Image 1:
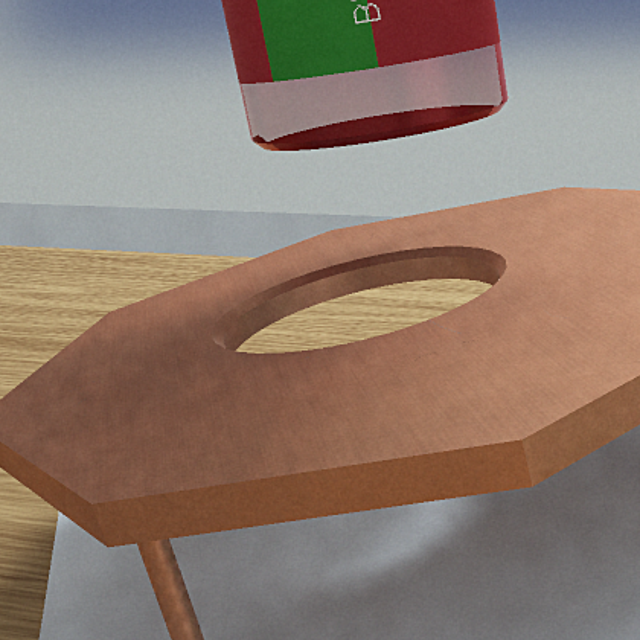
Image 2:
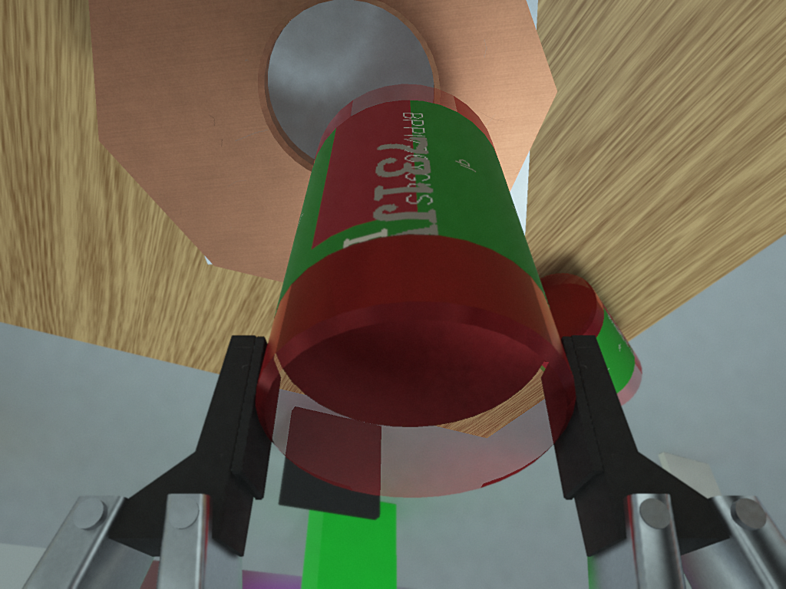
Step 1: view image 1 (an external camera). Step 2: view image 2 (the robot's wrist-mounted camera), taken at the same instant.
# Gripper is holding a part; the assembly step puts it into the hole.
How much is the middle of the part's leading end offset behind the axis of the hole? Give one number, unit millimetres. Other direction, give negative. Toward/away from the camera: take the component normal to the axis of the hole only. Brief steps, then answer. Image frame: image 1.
Image 1: leading end at (381, 126), hole at (359, 294)
Image 2: leading end at (405, 173), hole at (349, 98)
Let g be the gap along the axis, d the offset away from image 1's camera, and s the offset to the right in image 1
s ≈ 14.3 mm
In image 1 it looks 36.8 mm out along the axis: 0.97 g + 0.26 d - 0.01 s = 36.8
In image 2 it looks 25.0 mm across the axis (right is positive): 0.95 d + 0.31 s = 25.0
Solving: g = 32.3 mm, d = 21.6 mm
Final answer: 21.6

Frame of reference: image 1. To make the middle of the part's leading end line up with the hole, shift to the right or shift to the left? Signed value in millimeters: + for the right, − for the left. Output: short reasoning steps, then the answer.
Leading end at (381, 126), hole at (359, 294)
Gap along the axis ≈ 32.4 mm
Pushed straight in, it lands at (413, 257)
Its miss has a component of 61.1 px to the right
Scale that way ≈ 4.27 px/mm
Offset = 61.1 / 4.27 = 14.3 mm
Final answer: -14.3

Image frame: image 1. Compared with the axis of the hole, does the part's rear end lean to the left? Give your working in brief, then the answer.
Leading end at (381, 126)
20 mm back along its center line: (366, 38)
If it were straight, that would be at (361, 39)
The difference has a component of 5.6 px to the right
At about 4.38 px/mm, that's 5.6 / 4.38 = 1.3 mm
Its rear end leans asin(1.3 / 20) = 4° that way, so its leading end points to the left
Final answer: No

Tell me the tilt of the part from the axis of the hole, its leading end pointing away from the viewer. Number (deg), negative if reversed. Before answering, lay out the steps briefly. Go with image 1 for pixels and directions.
If it were straight, the part would be seen about 83° from end-on
It's seen about 84° from end-on
Its rear end leans 84 - 83 = 1° away from the viewer, so its leading end points toward the viewer
Final answer: -1

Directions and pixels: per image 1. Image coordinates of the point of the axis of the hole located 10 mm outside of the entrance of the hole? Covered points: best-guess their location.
(348, 252)

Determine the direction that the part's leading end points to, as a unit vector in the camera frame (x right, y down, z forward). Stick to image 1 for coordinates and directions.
[0.15, 0.94, 0.32]

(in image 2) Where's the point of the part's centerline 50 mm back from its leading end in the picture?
(408, 264)

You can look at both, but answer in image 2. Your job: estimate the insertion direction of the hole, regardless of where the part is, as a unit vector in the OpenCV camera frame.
[0.02, -0.61, 0.79]

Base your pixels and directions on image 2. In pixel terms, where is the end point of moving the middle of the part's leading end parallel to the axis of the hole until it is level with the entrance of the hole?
(405, 138)

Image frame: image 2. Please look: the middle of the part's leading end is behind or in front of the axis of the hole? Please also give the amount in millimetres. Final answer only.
Behind, 11.6 mm

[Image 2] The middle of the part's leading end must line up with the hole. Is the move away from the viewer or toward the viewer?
Toward
